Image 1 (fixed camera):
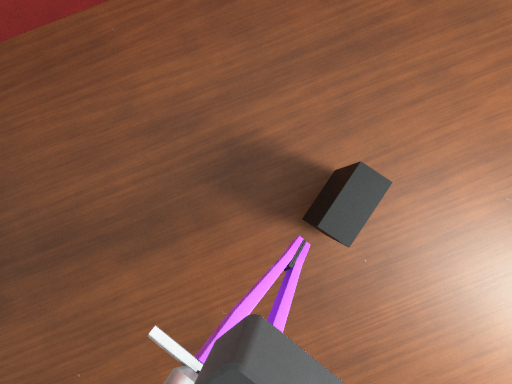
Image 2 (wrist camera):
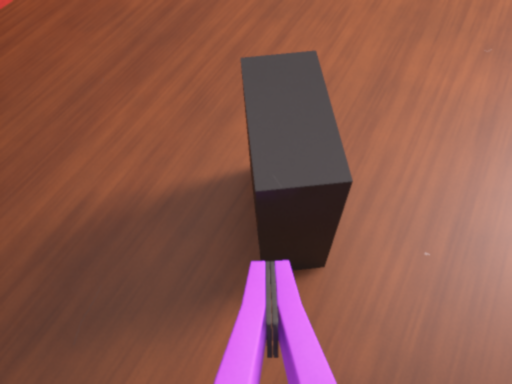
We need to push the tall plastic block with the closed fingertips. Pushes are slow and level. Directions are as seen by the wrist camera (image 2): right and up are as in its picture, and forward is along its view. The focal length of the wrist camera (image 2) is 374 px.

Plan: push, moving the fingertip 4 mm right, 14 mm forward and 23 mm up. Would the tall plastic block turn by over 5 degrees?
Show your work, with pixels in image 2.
The push goes from (270, 276) to (280, 205).
In image 2, it goes mostly up.
The center of mass is at (286, 172). Projected to the push's height, it's at (287, 155).
The push's line passes through the center of mass.
Pushing up, through the center of mass, slides it with almost no turn.
Answer: No.

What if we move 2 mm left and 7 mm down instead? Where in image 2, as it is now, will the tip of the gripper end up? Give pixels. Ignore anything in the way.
(264, 298)

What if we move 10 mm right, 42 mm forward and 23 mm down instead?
(289, 307)

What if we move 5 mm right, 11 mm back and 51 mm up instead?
(286, 118)

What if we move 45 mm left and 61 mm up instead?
(135, 94)

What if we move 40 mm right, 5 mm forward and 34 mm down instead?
(384, 370)

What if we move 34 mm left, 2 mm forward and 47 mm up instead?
(170, 136)
